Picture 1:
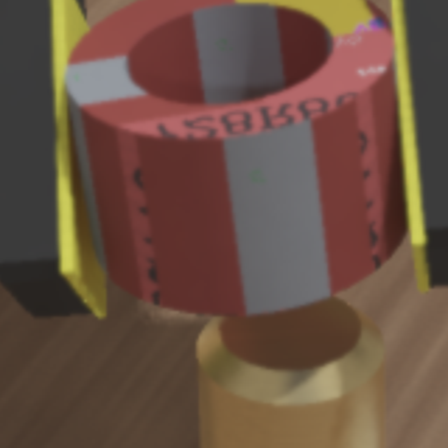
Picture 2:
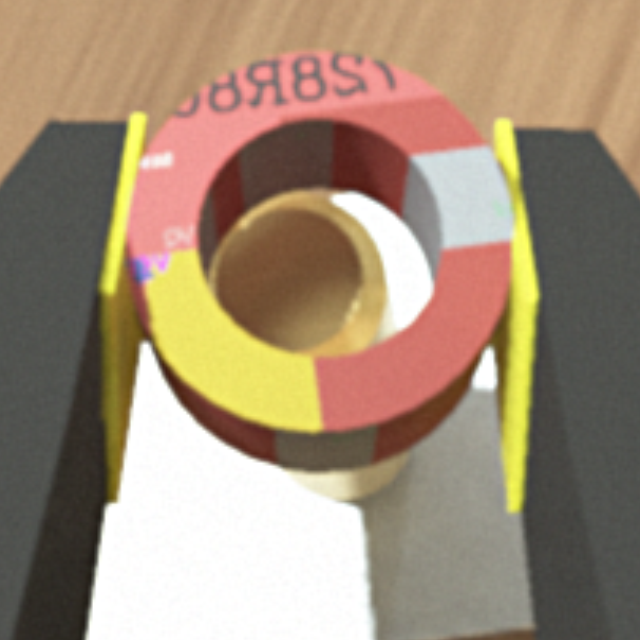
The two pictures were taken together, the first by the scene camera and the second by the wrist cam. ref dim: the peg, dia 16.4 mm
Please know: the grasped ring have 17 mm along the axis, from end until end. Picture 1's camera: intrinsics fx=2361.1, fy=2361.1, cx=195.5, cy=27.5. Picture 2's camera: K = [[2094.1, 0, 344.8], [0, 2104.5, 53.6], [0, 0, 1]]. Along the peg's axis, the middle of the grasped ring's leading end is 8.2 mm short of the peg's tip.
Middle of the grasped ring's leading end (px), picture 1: (252, 225)
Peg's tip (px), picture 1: (290, 328)
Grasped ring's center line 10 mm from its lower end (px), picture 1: (238, 126)
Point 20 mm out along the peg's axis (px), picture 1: (286, 130)
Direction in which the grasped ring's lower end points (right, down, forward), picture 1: [0.12, 0.88, 0.46]
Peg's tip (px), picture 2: (288, 279)
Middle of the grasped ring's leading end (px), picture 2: (318, 297)
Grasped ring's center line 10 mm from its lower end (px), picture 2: (319, 262)
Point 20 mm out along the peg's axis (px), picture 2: (262, 206)
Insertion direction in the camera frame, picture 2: [0.07, 0.37, 0.93]
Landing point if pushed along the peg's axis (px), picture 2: (326, 323)
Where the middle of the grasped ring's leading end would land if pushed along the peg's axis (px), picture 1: (254, 303)
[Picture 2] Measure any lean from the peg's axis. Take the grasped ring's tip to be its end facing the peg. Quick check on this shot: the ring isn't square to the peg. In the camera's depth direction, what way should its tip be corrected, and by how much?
Toward the camera, 2°
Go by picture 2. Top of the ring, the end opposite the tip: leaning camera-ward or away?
Camera-ward
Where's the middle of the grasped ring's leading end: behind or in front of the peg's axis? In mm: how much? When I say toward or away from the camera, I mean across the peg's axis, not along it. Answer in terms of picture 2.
5 mm in front
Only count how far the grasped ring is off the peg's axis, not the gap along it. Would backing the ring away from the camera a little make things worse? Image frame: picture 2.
No
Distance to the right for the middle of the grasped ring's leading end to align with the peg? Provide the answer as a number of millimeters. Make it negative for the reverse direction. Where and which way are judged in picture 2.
-2
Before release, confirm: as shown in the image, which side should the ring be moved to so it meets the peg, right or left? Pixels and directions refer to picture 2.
Left
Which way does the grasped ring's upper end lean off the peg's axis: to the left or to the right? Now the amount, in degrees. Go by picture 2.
5 degrees right
